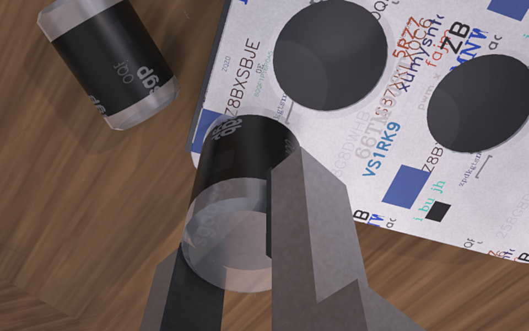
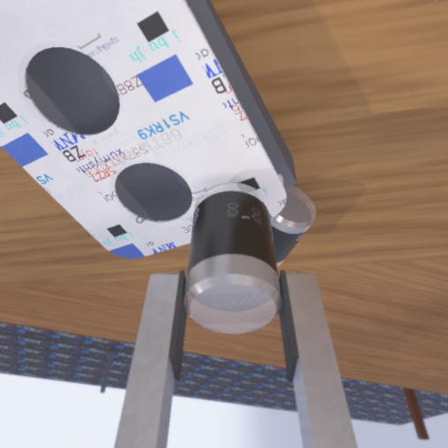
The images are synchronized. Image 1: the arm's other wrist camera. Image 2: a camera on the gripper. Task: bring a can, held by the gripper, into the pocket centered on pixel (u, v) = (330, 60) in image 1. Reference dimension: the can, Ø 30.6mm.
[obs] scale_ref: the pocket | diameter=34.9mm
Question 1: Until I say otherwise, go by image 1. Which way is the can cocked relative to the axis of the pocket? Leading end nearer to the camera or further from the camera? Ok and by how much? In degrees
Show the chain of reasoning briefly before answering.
Leading end at (252, 146)
30 mm back along its center line: (248, 208)
If it were straight, that would be at (252, 202)
The difference has a component of 5.3 px further from the camera
At about 3.16 px/mm, that's 5.3 / 3.16 = 1.7 mm
Its rear end leans asin(1.7 / 30) = 3° that way, so its leading end points nearer to the camera
Answer: Nearer, 3 degrees
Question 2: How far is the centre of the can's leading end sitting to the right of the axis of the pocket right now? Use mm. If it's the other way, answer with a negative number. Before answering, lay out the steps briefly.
Leading end at (252, 146), pocket at (330, 60)
Gap along the axis ≈ 6.7 mm
Pushed straight in, it lands at (252, 137)
Its miss has a component of 91.3 px to the left
Scale that way ≈ 3.2 px/mm
Offset = 91.3 / 3.2 = 28.5 mm
Answer: -28.5
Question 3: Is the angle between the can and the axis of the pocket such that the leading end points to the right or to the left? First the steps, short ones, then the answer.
Leading end at (252, 146)
30 mm back along its center line: (248, 208)
If it were straight, that would be at (252, 202)
The difference has a component of 5.6 px to the left
At about 3.81 px/mm, that's 5.6 / 3.81 = 1.5 mm
Its rear end leans asin(1.5 / 30) = 3° that way, so its leading end points to the right
Answer: Right
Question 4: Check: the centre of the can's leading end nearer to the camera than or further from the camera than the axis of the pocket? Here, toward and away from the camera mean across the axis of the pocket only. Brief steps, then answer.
Image 1: leading end at (252, 146), pocket at (330, 60)
Image 2: leading end at (231, 208), pocket at (152, 196)
Let g be the gap along the axis, d the offset away from image 1's camera, and s the offset to the right in image 1
s ≈ -28.5 mm
In image 1 it looks 13.1 mm out along the axis: 0.35 g + 0.9 d + 0.26 s = 13.1
In image 2 it looks -5.6 mm out along the axis: 0.69 g - 0.71 d - 0.14 s = -5.6
Solving: g = 6.8 mm, d = 20.1 mm
Answer: Further
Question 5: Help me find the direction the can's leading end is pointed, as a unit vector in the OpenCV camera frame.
[0.01, -0.56, 0.83]
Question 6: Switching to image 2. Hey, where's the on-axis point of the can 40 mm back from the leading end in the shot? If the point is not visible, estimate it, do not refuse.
(232, 291)
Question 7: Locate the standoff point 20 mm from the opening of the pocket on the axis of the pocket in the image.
(140, 229)
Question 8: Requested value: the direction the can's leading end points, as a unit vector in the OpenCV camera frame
[0.02, -0.60, 0.80]
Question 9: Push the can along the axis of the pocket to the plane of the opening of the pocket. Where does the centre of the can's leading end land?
(232, 198)
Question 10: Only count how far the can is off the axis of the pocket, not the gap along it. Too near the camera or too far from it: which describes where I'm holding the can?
Too near the camera.
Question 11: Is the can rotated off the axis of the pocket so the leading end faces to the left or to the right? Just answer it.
Left
